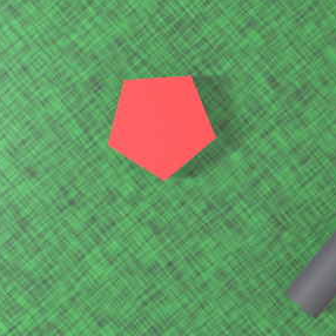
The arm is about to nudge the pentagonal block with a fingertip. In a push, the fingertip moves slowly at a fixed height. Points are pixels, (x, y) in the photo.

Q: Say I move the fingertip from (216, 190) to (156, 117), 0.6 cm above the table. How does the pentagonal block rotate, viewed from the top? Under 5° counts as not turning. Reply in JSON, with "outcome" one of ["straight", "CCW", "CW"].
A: {"outcome": "straight"}

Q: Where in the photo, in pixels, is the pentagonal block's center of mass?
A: (159, 123)

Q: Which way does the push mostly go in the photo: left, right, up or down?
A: up
